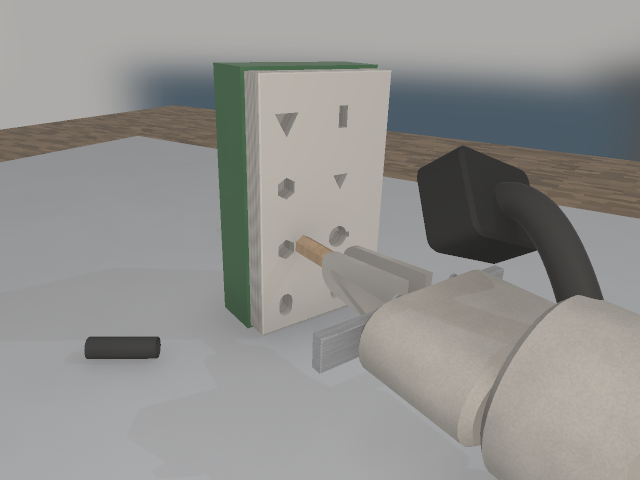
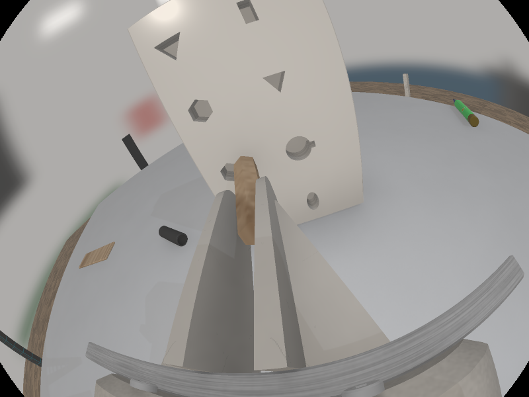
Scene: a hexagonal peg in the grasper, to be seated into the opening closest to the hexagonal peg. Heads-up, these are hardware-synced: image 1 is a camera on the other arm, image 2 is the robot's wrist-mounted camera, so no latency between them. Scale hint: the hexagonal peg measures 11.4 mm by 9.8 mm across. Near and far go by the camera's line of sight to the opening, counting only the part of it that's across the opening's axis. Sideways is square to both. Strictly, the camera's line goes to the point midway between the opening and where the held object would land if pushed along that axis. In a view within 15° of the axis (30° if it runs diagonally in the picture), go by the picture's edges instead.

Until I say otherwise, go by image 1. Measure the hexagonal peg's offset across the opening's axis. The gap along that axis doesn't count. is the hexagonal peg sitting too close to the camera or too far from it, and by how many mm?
too far from the camera, 5.6 mm

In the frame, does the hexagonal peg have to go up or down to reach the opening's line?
It has to go down in the frame.

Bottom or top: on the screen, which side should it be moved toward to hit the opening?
bottom

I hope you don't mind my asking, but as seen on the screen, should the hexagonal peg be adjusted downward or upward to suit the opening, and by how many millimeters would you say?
Downward, 7.2 mm

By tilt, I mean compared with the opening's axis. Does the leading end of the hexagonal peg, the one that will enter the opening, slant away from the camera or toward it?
toward
